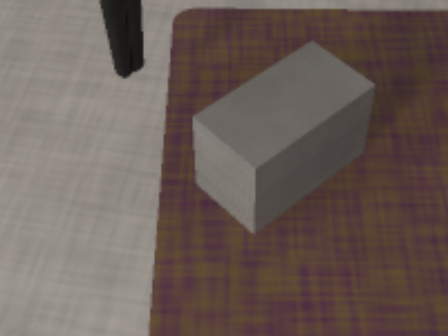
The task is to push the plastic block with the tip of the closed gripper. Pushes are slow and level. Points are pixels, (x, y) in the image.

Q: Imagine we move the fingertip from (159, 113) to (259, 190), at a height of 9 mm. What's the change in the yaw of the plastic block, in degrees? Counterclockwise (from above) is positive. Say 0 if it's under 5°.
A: 38
